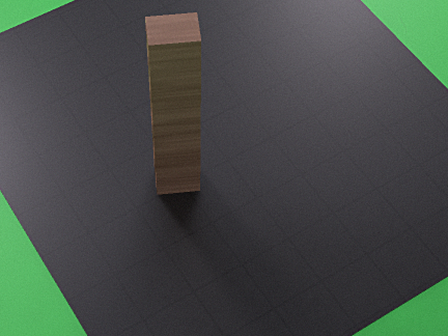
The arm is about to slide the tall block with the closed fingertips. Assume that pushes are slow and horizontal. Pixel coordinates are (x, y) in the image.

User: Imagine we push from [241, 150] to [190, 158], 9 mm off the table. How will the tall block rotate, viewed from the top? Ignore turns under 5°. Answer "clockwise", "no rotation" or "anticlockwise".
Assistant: anticlockwise
